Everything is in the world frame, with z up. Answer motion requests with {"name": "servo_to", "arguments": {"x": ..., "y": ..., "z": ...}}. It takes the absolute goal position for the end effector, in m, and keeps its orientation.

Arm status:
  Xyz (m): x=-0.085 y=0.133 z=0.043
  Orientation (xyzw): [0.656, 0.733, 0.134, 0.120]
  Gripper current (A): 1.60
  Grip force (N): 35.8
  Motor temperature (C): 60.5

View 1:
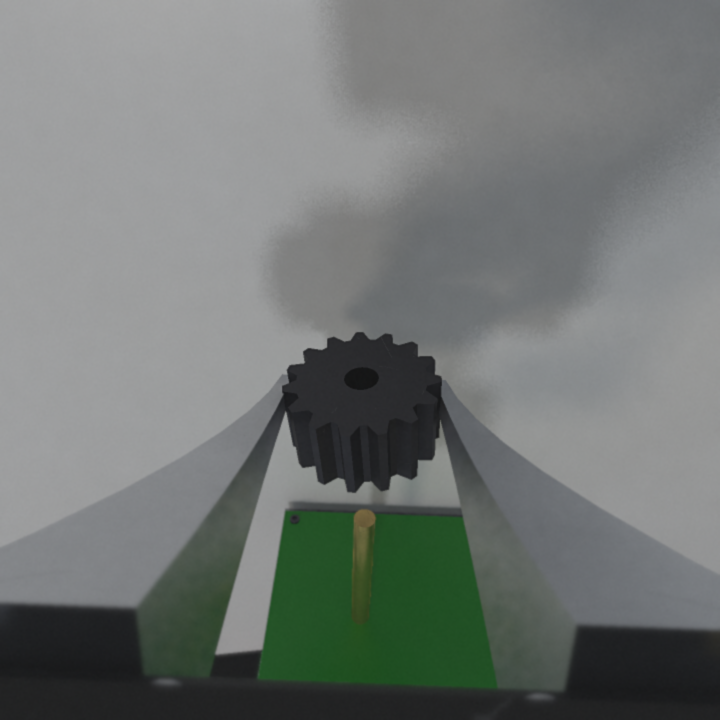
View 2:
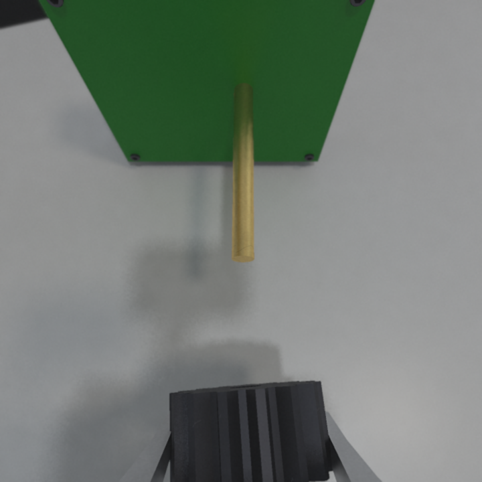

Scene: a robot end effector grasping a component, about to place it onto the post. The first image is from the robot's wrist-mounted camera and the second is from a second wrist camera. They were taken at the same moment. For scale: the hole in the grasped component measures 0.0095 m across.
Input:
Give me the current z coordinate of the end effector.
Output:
0.043 m
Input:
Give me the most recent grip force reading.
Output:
35.8 N
